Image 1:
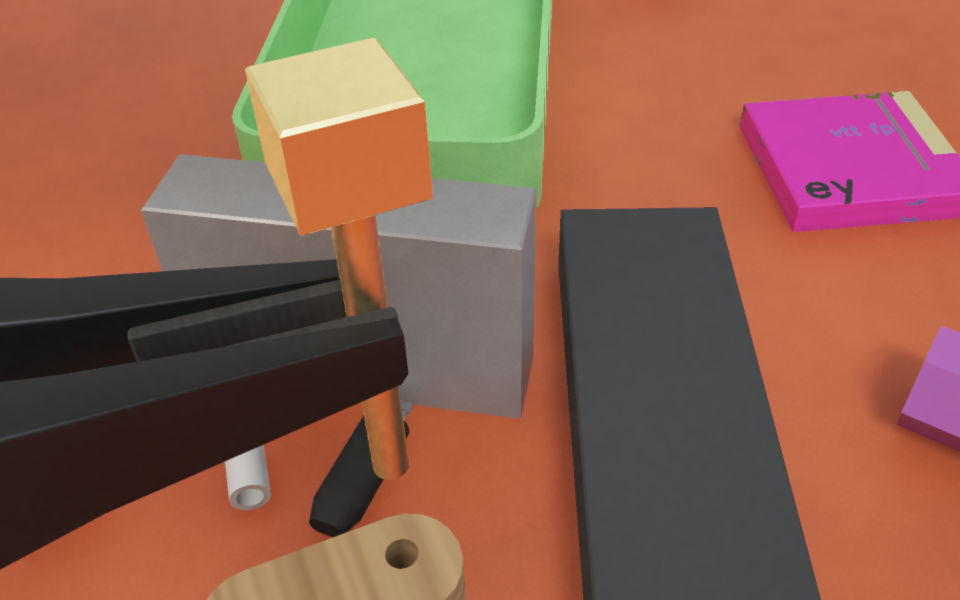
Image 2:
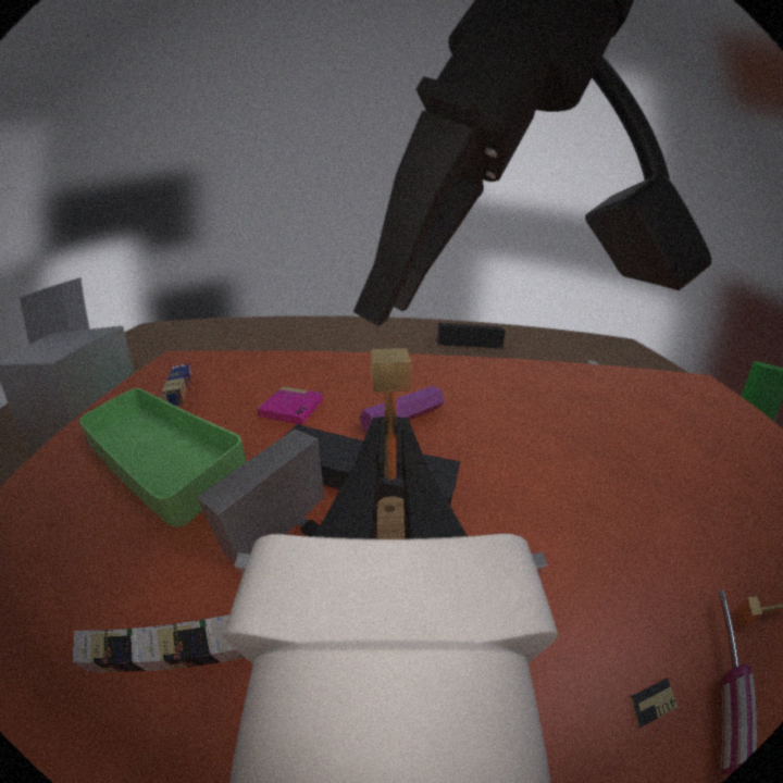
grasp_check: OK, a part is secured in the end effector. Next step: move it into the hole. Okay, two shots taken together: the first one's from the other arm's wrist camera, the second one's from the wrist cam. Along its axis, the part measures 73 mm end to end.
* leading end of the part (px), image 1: [391, 465]
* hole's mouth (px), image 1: [401, 553]
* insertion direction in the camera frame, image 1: [0.03, 0.71, 0.70]
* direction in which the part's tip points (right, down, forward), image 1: [0.04, 0.74, 0.67]
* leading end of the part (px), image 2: [390, 476]
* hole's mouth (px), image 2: [389, 508]
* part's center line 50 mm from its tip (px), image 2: [390, 399]
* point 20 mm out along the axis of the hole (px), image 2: [390, 486]
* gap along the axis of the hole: 28 mm
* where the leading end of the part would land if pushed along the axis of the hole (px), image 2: [388, 508]
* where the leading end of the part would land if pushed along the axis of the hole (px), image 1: [404, 551]
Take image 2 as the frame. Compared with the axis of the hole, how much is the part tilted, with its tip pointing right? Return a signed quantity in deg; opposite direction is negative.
2
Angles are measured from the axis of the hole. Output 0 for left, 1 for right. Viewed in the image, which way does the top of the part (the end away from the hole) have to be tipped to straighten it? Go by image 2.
1
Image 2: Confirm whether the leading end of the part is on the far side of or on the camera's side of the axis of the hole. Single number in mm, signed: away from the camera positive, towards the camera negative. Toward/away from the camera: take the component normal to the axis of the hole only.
1
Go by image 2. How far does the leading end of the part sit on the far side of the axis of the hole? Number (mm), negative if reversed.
1
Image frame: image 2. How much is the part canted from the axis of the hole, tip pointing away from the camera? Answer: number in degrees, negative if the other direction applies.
0
